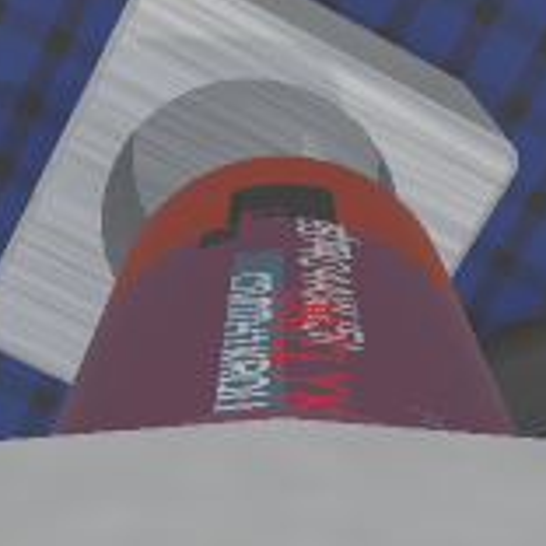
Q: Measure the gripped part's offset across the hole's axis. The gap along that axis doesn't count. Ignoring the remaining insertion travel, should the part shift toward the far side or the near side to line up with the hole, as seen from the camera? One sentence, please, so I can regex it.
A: It should shift toward the near side.
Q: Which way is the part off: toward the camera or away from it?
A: Away from the camera, 2.3 mm.
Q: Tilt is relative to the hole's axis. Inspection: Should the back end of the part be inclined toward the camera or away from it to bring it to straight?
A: The back end should be inclined 2° away from the camera.
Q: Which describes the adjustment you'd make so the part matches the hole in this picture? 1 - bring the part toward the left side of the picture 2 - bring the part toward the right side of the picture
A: 1
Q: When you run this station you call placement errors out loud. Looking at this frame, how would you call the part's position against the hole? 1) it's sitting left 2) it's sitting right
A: 2
